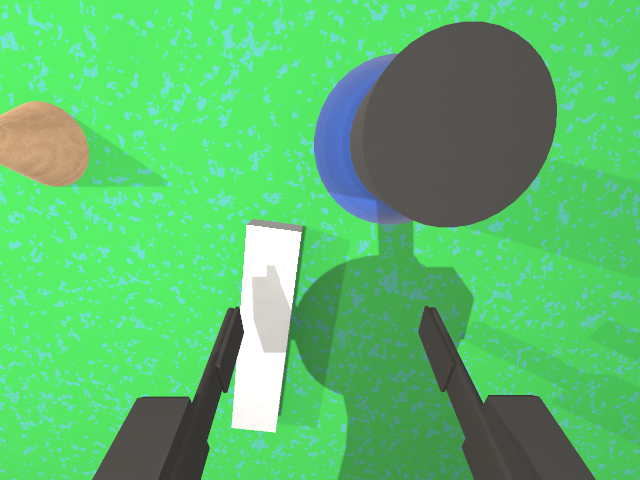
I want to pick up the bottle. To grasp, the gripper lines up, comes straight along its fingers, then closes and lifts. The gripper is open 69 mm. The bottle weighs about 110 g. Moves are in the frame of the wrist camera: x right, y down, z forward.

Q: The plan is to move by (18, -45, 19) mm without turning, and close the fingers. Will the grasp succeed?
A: No.
